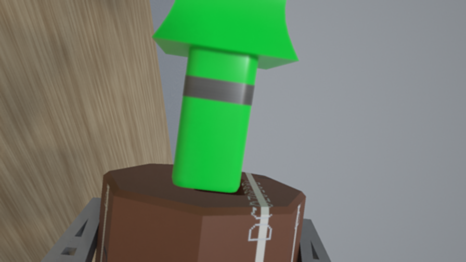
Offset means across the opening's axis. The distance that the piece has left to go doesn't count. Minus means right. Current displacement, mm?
3.7 mm
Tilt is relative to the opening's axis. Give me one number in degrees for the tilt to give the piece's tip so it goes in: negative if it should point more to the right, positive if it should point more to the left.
-1.6°
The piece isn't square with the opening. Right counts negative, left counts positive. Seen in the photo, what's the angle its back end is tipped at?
-1.6°
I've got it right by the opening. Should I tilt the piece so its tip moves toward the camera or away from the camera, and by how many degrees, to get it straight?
Tip toward the camera, 2.4°
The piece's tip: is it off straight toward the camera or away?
Away, by 2.4°.
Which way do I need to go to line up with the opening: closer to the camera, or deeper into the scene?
Deeper into the scene.
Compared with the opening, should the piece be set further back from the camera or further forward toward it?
Further back
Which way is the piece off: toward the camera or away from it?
Toward the camera, 32.0 mm.
